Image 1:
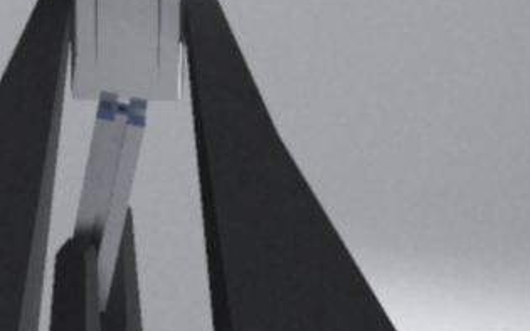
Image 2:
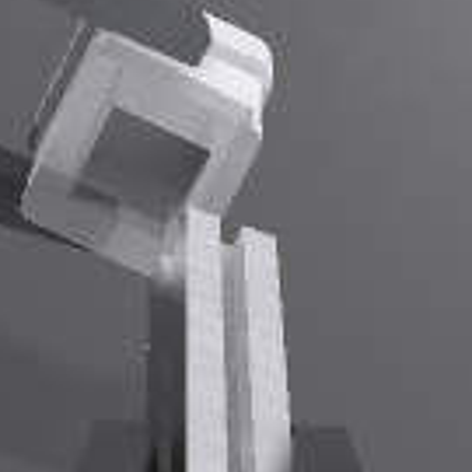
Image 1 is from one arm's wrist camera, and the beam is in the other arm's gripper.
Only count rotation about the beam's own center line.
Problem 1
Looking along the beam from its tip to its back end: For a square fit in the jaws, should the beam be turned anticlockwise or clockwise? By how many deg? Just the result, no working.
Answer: 22° clockwise
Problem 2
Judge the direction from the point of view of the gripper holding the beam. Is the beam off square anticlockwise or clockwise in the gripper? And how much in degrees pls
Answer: 22° clockwise
